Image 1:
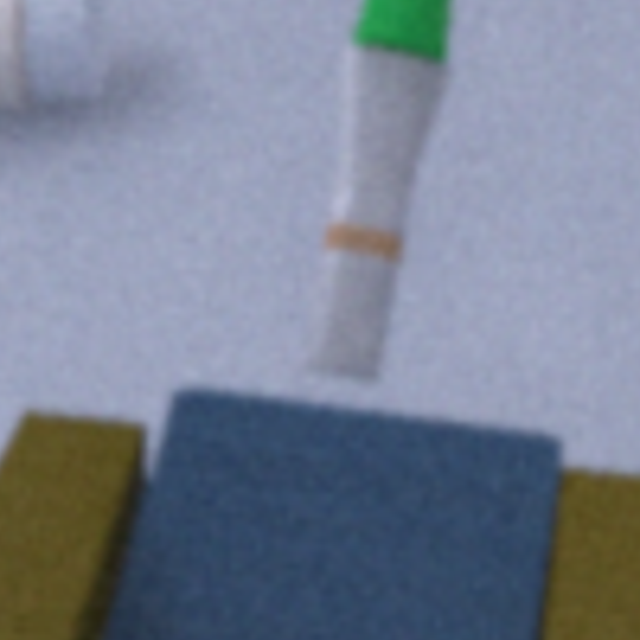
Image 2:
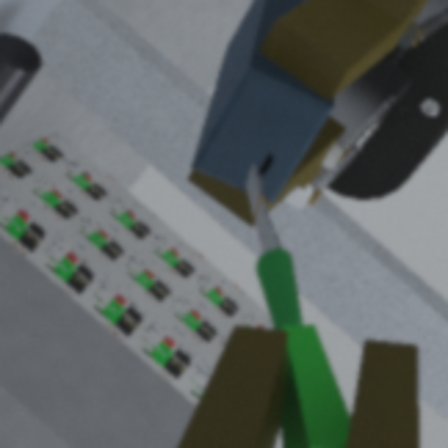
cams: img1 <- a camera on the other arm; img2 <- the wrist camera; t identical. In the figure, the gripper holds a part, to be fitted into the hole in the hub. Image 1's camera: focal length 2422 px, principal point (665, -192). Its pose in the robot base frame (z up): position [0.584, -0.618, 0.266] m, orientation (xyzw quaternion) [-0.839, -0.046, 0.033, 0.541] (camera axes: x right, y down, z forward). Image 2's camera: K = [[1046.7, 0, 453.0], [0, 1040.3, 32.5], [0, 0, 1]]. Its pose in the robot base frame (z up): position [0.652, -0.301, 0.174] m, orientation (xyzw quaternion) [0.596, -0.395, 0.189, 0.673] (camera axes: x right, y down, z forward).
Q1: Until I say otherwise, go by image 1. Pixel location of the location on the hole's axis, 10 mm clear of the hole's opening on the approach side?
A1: (331, 312)
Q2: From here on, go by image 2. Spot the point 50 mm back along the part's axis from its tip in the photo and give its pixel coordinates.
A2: (302, 380)
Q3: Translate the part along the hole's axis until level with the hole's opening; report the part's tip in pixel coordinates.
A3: (256, 155)
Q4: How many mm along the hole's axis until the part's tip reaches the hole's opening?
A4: 6.8 mm
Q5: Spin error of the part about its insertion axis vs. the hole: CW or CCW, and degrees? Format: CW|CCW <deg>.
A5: CCW 15
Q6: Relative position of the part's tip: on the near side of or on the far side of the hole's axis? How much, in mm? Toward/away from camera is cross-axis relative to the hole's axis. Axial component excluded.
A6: near side, 2.0 mm
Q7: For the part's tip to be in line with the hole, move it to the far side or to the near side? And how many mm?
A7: far side, 2.0 mm
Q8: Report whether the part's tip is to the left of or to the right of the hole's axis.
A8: left
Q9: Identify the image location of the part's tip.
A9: (252, 174)
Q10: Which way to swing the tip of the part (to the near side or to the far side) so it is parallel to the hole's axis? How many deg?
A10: far side, 6°
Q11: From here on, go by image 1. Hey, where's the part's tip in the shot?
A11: (340, 374)
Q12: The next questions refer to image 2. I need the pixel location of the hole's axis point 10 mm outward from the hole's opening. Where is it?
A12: (261, 193)
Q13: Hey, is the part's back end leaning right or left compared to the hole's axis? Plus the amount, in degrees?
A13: right, 16°
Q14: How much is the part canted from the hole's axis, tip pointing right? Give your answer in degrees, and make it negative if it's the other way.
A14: -16
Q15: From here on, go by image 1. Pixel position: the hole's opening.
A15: (302, 435)
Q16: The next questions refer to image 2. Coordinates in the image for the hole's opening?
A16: (266, 165)
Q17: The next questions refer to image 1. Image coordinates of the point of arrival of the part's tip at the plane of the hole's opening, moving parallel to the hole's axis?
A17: (321, 459)
